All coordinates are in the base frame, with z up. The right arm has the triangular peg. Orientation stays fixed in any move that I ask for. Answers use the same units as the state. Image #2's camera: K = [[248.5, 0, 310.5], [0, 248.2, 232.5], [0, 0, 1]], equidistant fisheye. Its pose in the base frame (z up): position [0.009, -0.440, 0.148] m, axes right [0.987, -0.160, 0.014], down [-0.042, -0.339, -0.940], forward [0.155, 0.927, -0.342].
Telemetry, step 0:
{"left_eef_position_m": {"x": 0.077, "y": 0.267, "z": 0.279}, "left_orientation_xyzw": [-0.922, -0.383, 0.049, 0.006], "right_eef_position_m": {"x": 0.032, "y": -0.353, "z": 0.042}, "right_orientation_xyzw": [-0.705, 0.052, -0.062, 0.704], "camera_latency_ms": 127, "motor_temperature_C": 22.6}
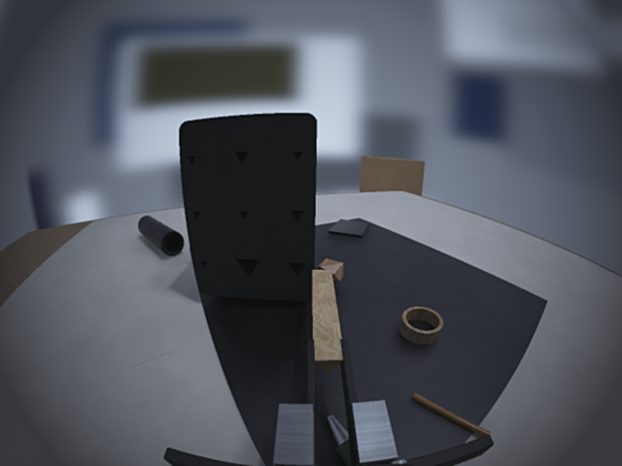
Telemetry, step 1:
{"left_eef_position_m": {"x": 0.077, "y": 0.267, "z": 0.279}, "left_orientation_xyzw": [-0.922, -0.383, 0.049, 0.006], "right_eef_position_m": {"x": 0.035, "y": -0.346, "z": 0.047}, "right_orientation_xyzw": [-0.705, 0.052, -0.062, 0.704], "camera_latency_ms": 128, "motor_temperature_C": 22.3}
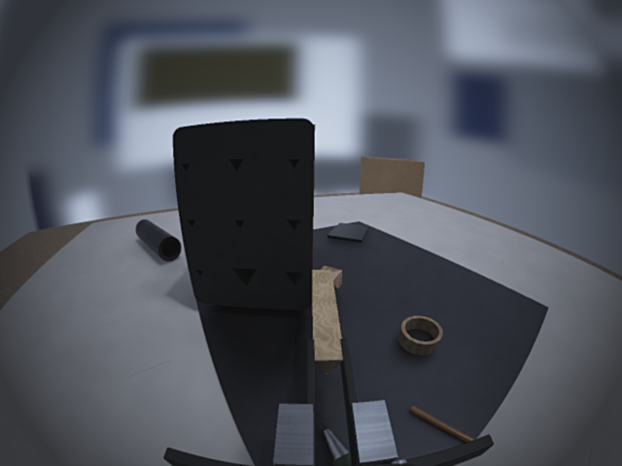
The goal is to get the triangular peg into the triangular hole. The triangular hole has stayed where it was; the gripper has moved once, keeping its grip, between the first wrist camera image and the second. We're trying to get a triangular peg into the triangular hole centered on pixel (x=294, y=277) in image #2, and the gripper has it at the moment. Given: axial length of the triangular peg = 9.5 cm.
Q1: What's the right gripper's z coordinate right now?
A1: 0.047 m
